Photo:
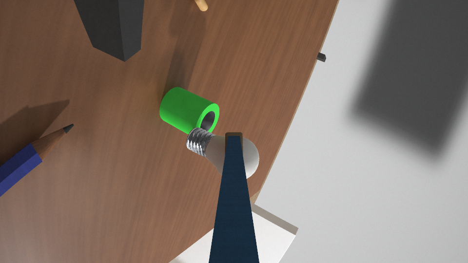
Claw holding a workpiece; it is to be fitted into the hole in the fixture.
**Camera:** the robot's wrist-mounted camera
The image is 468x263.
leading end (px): (193, 137)
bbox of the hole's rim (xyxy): [200, 111, 214, 133]
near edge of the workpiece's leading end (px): (187, 135)
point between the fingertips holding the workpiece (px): (233, 149)
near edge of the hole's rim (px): (202, 119)
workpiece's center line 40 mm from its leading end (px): (255, 167)
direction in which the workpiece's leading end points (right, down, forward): [-0.84, -0.35, 0.42]
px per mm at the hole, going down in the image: 1.6
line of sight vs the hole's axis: 63.3°
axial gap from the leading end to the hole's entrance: 3 mm
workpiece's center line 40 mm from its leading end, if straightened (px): (254, 171)
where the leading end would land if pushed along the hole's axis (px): (190, 136)
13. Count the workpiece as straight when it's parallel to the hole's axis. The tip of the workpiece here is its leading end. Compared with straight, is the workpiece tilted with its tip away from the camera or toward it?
It's tilted with its tip away from the camera.
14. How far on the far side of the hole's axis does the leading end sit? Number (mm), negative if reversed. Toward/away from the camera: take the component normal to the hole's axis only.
-12
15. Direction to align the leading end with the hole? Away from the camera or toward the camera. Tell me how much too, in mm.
away, 12 mm
